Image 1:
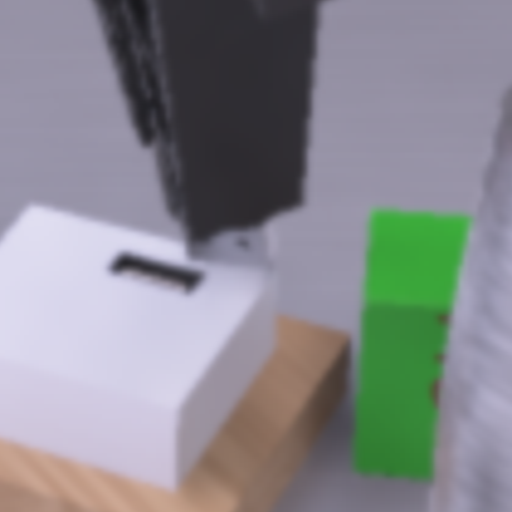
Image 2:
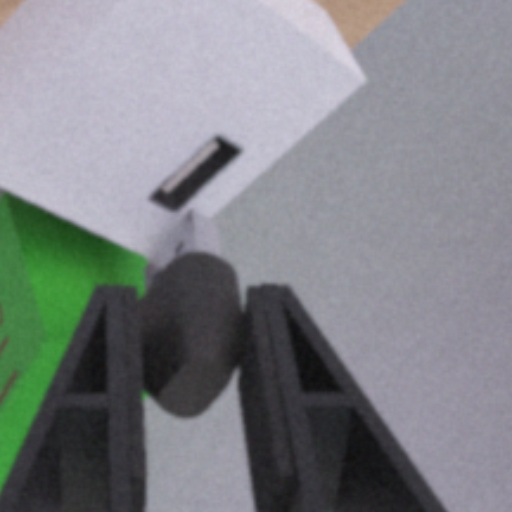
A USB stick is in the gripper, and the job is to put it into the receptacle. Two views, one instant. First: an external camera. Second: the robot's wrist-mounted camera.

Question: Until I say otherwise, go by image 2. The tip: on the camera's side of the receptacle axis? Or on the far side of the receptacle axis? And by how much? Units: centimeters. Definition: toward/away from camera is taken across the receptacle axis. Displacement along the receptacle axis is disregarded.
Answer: Far side, 0.90 cm

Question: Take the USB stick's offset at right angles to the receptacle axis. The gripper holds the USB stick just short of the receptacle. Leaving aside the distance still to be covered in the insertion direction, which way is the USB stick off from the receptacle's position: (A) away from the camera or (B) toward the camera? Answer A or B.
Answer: A

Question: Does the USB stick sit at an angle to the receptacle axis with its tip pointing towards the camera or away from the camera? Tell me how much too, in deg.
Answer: Away, 17 deg

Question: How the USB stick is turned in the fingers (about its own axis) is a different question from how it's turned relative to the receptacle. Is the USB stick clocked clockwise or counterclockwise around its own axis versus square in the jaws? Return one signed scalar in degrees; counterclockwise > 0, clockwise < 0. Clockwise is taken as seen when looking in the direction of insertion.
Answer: -32

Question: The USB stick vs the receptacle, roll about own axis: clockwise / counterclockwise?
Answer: Counterclockwise

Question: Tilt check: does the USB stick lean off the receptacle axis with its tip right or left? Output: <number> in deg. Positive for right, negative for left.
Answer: +9

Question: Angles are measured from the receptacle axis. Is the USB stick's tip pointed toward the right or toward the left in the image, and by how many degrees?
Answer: Toward the right, 9°
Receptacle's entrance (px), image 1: (156, 272)
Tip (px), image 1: (231, 253)
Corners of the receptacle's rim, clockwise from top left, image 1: (122, 252), (205, 274), (190, 293), (107, 271)
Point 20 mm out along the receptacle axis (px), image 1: (157, 156)
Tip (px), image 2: (179, 245)
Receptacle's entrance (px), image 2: (195, 174)
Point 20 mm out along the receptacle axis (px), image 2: (242, 284)
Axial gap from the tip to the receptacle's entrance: 0.28 cm
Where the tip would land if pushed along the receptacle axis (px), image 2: (174, 230)
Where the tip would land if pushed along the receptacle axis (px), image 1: (231, 269)
